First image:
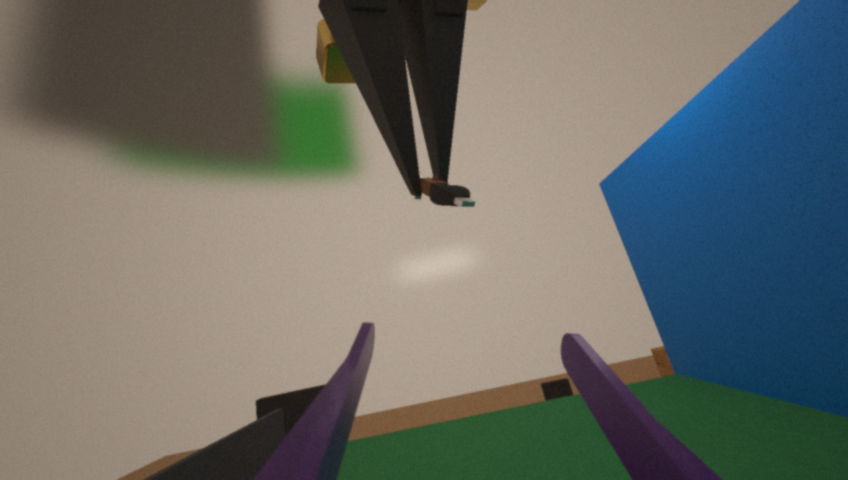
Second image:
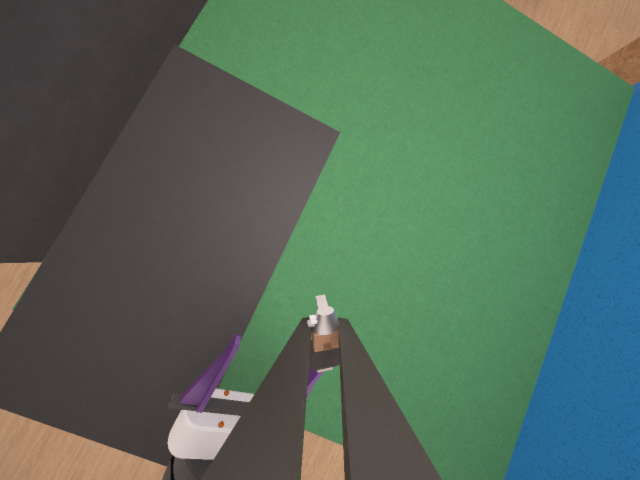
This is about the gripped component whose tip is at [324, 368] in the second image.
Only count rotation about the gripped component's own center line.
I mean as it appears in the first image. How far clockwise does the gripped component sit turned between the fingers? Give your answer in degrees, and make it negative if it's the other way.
13
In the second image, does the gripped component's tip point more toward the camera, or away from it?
Away
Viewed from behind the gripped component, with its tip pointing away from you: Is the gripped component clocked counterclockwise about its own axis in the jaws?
Yes
